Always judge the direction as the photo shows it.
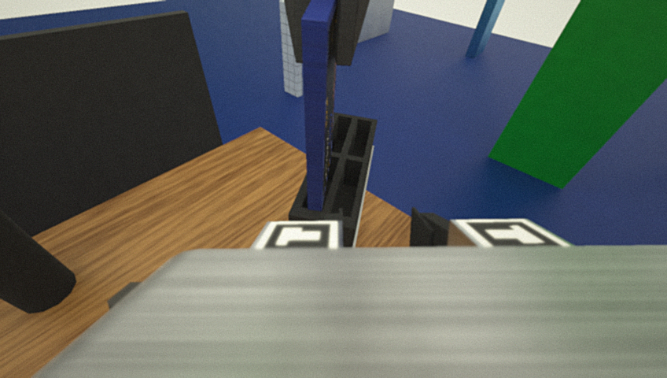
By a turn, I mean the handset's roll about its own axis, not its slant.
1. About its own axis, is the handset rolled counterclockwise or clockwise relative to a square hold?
clockwise
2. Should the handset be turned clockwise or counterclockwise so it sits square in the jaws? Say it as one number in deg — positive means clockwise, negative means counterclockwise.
-9
